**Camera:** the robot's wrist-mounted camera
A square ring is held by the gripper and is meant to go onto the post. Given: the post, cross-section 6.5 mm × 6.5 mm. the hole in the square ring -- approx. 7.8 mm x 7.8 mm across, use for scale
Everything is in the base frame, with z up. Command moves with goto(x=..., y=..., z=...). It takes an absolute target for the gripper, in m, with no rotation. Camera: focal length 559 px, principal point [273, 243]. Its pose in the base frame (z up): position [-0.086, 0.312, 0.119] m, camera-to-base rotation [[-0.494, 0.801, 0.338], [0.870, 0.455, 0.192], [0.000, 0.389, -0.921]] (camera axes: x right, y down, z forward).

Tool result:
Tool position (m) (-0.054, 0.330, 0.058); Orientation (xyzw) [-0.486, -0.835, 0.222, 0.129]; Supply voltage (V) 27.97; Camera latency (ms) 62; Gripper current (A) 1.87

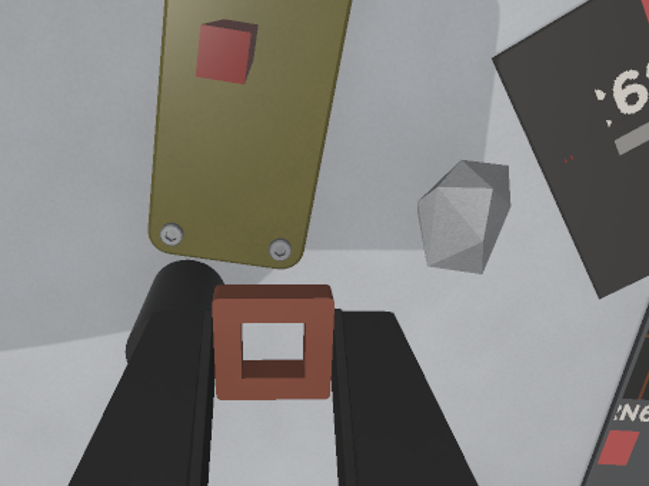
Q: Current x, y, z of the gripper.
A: (-0.054, 0.330, 0.058)
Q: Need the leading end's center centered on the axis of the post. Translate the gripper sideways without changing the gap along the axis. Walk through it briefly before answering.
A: Now at (-0.054, 0.330, 0.058)
Move by (-0.025, -0.022, 0.000)
x: -0.054 - 0.025 = -0.079
y: 0.330 - 0.022 = 0.308
z: 0.058 + 0.000 = 0.058
Answer: goto(x=-0.079, y=0.308, z=0.058)
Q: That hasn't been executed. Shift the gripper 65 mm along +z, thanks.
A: goto(x=-0.054, y=0.330, z=0.123)
